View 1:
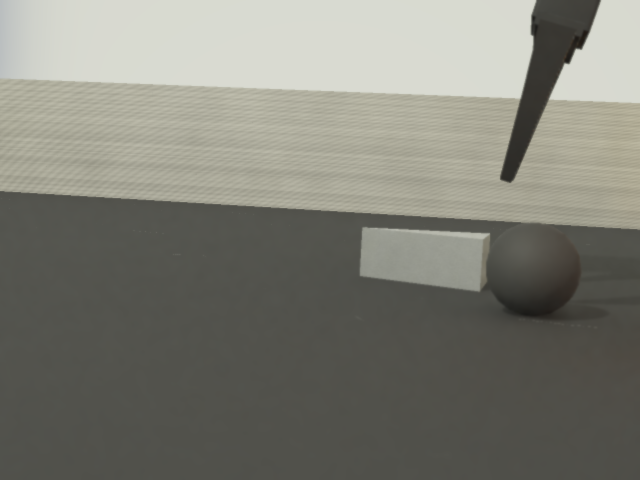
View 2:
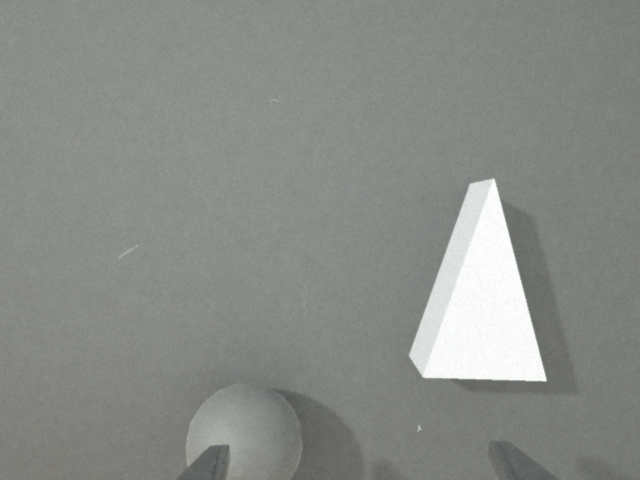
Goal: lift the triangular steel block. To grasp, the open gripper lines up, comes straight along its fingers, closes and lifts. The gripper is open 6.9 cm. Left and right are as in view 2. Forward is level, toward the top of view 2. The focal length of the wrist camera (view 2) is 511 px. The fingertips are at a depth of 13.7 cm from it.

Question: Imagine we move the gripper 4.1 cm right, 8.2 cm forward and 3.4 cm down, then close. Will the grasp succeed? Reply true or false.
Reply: false

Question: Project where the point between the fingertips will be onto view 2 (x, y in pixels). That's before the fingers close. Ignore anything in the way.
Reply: (475, 157)

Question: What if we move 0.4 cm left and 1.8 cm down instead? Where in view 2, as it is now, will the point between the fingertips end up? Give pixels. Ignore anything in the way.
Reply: (341, 423)

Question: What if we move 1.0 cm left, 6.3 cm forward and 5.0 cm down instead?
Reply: (320, 214)

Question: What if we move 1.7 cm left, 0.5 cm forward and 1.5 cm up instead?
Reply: (294, 456)

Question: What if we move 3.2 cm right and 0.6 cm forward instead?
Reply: (480, 428)
